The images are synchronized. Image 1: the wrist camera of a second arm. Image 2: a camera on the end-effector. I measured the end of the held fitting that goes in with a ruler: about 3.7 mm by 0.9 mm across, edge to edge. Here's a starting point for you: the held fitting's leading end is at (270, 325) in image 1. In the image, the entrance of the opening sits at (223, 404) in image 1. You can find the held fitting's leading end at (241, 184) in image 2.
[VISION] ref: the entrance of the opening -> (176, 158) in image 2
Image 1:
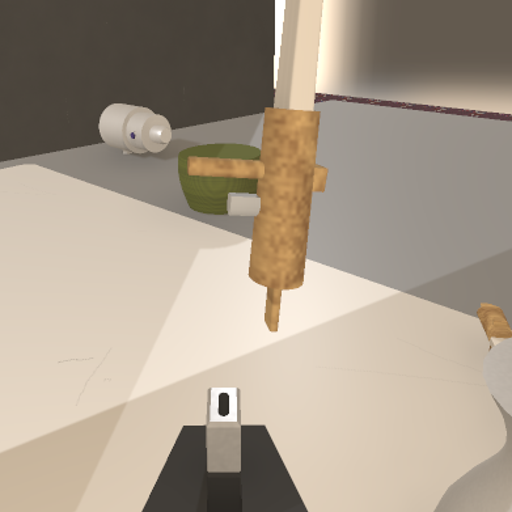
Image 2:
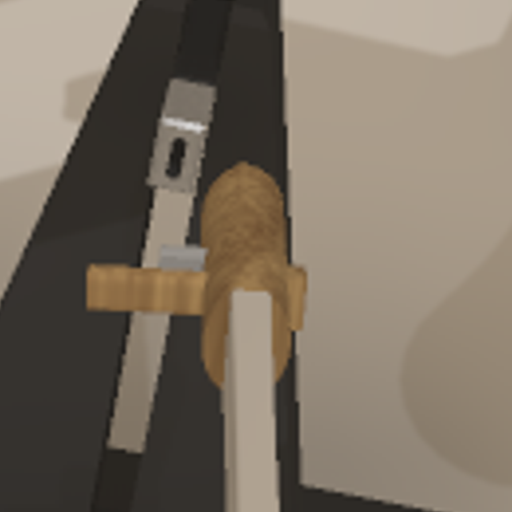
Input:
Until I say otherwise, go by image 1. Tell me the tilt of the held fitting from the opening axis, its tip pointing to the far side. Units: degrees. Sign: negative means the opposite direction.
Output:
-8.9
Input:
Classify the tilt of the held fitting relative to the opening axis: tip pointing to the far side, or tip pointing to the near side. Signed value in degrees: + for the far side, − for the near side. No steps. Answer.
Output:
-8.9
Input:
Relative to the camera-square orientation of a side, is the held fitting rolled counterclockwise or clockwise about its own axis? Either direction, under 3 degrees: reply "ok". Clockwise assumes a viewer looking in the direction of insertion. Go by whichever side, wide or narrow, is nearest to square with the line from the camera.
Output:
Counterclockwise
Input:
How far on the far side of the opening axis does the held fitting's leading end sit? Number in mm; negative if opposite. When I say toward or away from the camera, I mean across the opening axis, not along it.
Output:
4
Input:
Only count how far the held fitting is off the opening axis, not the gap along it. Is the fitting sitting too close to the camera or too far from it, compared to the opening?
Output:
Too far
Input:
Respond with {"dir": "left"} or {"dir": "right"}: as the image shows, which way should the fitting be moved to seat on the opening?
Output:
{"dir": "left"}
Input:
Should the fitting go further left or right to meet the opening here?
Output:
left
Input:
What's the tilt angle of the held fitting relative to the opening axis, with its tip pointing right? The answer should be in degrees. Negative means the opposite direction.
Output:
-4.0
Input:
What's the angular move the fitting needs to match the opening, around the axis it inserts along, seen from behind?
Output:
6.9 degrees clockwise
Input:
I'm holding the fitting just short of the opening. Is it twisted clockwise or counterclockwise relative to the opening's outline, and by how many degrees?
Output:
Counterclockwise, 6.9 degrees.
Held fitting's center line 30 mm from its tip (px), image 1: (300, 32)
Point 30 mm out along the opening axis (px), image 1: (221, 126)
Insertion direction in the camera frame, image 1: [0.01, 0.91, 0.41]
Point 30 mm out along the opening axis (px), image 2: (114, 411)
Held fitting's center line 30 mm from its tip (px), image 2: (248, 408)
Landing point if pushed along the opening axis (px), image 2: (250, 131)
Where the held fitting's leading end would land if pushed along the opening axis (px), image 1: (268, 382)
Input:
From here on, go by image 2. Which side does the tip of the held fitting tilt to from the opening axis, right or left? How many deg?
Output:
Left, 4.5 degrees
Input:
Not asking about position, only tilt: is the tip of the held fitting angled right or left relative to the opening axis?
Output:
Left
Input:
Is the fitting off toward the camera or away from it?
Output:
toward
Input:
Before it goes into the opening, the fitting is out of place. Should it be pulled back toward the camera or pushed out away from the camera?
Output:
Pushed out
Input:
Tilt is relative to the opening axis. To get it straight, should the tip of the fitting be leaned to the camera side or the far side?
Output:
Lean it 8.7° to the camera side.
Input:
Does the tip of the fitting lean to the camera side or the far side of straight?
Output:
It leans to the far side, by 8.7°.
